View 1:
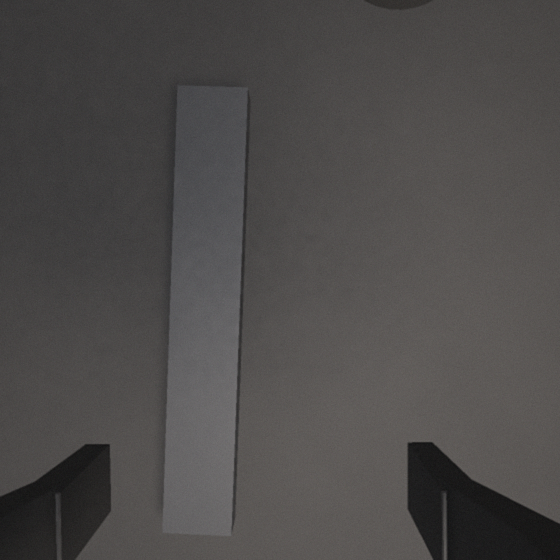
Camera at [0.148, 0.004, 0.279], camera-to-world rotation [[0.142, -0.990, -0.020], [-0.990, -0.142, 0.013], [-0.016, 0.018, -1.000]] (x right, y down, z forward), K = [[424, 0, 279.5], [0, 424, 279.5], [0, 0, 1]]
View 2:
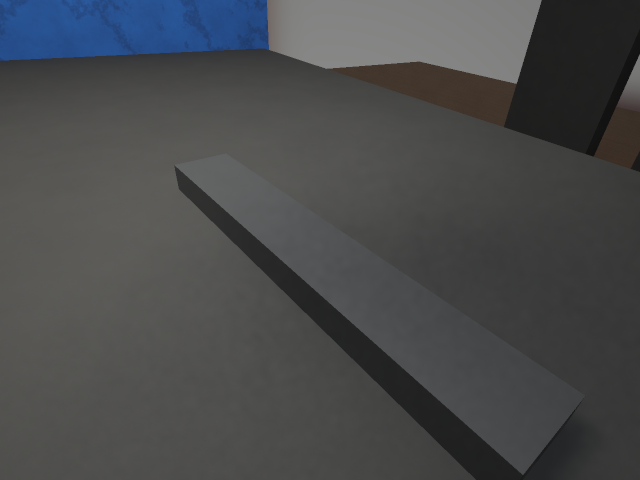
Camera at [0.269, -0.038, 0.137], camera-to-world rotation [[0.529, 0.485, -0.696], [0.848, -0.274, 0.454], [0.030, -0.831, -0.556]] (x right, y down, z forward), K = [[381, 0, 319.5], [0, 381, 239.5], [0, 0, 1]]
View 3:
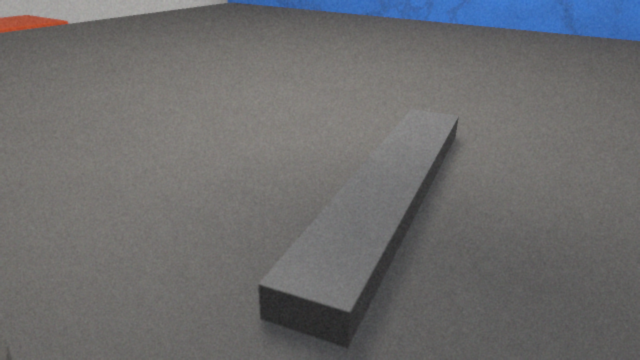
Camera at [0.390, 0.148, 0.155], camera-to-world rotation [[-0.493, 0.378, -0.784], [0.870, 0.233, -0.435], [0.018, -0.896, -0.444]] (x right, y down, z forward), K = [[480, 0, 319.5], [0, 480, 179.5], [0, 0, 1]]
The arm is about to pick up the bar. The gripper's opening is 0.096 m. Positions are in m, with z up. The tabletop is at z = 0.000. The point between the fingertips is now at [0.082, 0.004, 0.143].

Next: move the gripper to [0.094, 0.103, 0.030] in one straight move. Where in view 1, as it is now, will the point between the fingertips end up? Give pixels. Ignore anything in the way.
[109, 338]

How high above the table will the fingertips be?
0.030 m

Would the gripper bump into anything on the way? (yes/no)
no

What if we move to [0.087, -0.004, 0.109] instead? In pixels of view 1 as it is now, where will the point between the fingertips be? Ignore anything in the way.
[284, 425]

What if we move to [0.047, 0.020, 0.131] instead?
[202, 547]

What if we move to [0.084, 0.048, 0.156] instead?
[109, 467]
